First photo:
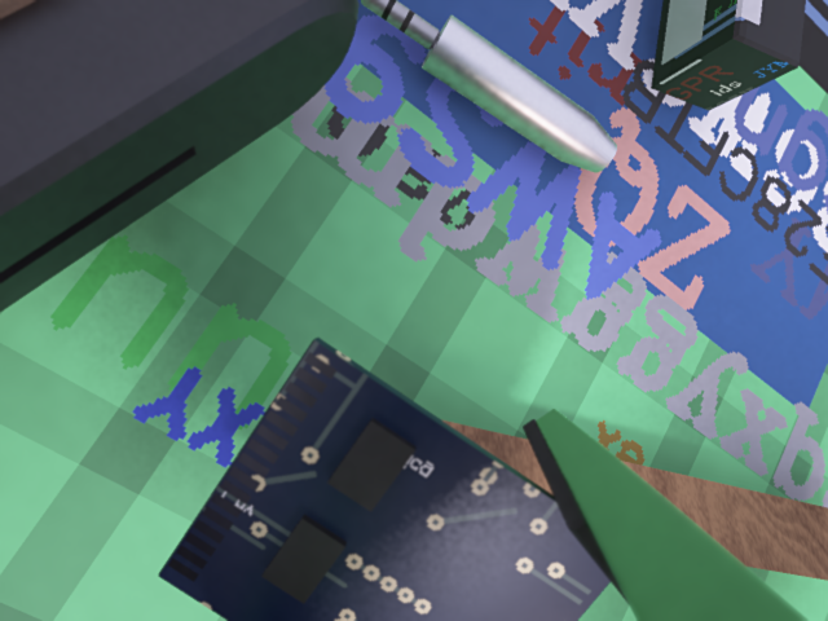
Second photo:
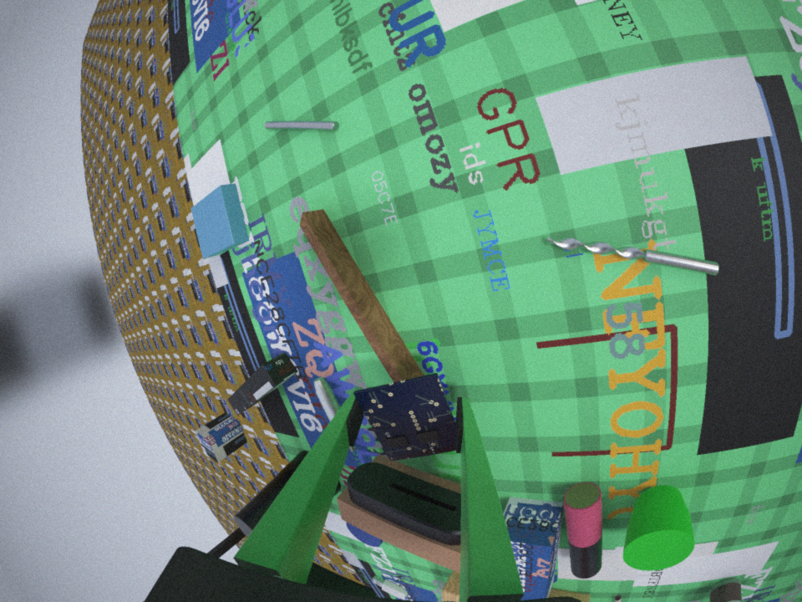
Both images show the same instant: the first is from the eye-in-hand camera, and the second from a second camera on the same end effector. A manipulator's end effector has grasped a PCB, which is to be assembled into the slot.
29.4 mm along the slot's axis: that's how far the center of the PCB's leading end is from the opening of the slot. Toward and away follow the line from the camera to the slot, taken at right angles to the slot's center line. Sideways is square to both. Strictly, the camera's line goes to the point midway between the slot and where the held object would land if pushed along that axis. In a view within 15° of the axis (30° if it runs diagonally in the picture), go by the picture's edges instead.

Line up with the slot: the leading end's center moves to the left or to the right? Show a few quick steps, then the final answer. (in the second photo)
Leading end at (426, 454), slot at (422, 497)
Gap along the axis ≈ 29.4 mm
Pushed straight in, it lands at (425, 494)
Its miss has a component of 3.1 px to the right
Scale that way ≈ 2.01 px/mm
Offset = 3.1 / 2.01 = 1.5 mm
Answer: left
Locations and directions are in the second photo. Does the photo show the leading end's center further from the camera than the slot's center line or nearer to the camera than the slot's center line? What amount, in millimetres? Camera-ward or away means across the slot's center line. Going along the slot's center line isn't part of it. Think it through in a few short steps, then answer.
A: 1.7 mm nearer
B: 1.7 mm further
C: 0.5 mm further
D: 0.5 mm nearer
The second photo: leading end at (426, 454), slot at (422, 497)
The first photo: leading end at (234, 459), slot at (46, 247)
Let g be the gap along the axis, d the offset away from the second photo's camera, and s the offset to the right in the second photo
s ≈ 1.5 mm
In the second photo it looks 19.5 mm out along the axis: 0.62 g + 0.79 d - 0.01 s = 19.5
In the first photo it looks 28.8 mm out along the axis: 0.96 g + 0.24 d + 0.16 s = 28.8
Solving: g = 29.3 mm, d = 1.7 mm
Answer: B
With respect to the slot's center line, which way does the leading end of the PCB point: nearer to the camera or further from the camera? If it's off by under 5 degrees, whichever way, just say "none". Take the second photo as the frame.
none
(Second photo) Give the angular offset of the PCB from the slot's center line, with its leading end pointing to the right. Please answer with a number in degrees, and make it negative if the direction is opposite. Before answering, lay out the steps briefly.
Leading end at (426, 454)
30 mm back along its center line: (404, 407)
If it were straight, that would be at (428, 402)
The difference has a component of 23.5 px to the left
At about 2.49 px/mm, that's 23.5 / 2.49 = 9.4 mm
Its tail end leans asin(9.4 / 30) = 18° that way, so its leading end points to the right
Answer: 18
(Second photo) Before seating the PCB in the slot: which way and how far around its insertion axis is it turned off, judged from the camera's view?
counterclockwise 23°
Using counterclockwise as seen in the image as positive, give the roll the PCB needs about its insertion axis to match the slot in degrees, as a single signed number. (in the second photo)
-23
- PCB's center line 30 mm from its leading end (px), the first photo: (451, 602)
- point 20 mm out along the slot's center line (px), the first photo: (180, 395)
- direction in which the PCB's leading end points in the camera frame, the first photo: [-0.83, -0.56, -0.04]
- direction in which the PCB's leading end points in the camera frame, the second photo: [0.34, 0.88, 0.34]
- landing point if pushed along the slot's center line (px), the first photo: (48, 254)
